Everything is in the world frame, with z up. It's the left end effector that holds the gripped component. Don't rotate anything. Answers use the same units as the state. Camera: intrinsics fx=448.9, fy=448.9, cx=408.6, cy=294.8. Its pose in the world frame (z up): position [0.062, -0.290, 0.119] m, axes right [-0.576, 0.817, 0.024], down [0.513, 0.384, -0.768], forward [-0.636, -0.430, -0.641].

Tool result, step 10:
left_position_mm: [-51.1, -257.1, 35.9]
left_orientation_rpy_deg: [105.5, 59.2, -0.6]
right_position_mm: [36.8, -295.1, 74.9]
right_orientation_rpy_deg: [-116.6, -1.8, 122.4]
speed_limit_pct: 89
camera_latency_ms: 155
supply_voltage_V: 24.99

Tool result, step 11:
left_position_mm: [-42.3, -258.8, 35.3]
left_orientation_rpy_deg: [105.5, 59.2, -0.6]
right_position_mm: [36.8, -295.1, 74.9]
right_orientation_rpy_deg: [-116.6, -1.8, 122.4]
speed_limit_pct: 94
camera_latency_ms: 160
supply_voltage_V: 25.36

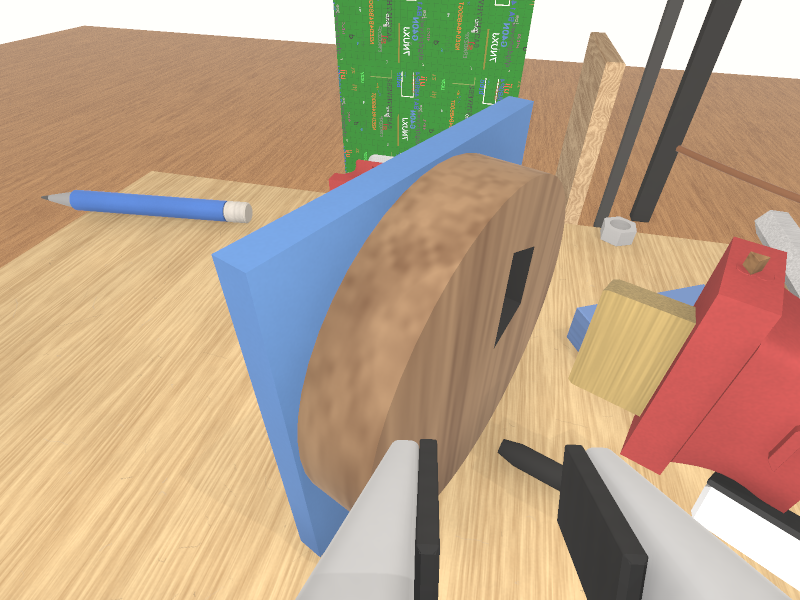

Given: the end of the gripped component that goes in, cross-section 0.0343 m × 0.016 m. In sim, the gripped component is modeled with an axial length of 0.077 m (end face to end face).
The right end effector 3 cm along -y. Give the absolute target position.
[36.8, -325.1, 74.9]
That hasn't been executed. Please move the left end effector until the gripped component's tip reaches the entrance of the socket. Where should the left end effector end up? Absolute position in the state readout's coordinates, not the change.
[-42.4, -281.9, 35.3]
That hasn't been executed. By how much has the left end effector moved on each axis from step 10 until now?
[8.8, -1.7, -0.6]
